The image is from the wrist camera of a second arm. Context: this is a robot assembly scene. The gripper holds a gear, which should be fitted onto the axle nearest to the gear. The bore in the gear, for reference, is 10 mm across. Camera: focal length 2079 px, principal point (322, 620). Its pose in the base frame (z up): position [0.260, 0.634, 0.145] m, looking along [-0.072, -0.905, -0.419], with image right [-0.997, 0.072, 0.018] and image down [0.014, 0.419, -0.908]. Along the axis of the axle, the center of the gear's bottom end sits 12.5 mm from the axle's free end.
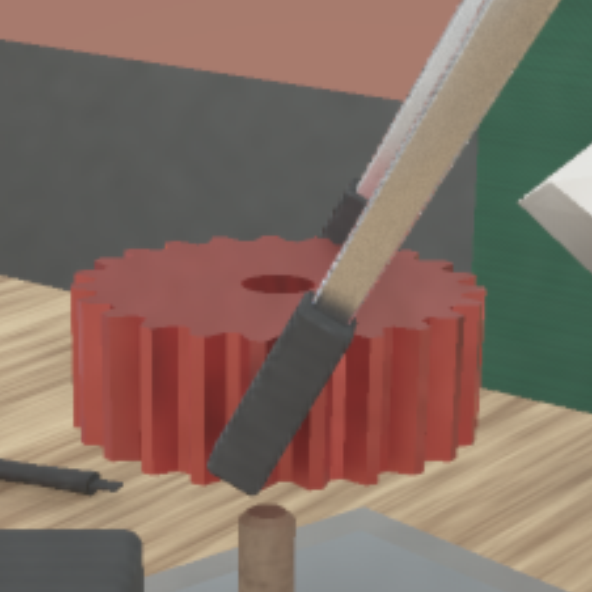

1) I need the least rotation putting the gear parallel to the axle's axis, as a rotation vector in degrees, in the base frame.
[-1, 0, 0]
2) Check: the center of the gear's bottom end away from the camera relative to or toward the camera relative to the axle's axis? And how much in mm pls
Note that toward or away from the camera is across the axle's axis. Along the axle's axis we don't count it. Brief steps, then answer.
Bottom at (276, 421), axle at (267, 511)
Gap along the axis ≈ 12.5 mm
Pushed straight on, it lands at (275, 506)
Its miss has a component of 5.0 px away from the camera
Scale that way ≈ 2.66 px/mm
Offset = 5.0 / 2.66 = 1.9 mm
Answer: away, 1.9 mm
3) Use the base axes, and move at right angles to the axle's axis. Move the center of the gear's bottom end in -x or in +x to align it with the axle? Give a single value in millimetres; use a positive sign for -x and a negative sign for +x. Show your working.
Move right ≈ -1.2 mm, along [-1.00, 0.05, 0.00]
Move away from the camera ≈ -1.9 mm, along [-0.05, -1.00, 0.00]
x: -1.2 × -1.0 + -1.9 × -0.05 = 1.3 mm
Answer: -1.3
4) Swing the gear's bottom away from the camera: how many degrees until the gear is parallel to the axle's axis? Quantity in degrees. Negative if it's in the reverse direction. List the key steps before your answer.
Bottom at (276, 421)
10 mm back along its center line: (277, 351)
If it were straight, that would be at (277, 351)
The difference has a component of 0.4 px away from the camera
At about 2.23 px/mm, that's 0.4 / 2.23 = 0.2 mm
Its top leans asin(0.2 / 10) = 1° that way, so its bottom points toward the camera
Answer: 1
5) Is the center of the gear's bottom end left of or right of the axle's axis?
right
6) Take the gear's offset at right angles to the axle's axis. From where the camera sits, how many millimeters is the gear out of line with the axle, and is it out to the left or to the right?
1.2 mm, to the right
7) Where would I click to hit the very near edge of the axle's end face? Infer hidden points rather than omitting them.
(267, 518)
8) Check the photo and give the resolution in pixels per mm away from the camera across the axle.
2.7
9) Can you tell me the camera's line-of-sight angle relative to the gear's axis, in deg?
72 deg
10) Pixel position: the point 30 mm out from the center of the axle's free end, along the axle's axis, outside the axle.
(268, 301)
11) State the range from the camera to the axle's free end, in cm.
29.0 cm
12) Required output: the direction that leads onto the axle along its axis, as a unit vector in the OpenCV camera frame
[-0.02, 0.91, 0.42]
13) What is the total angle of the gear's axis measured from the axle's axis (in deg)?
1 deg
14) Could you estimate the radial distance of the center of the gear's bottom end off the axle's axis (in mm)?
2.2 mm
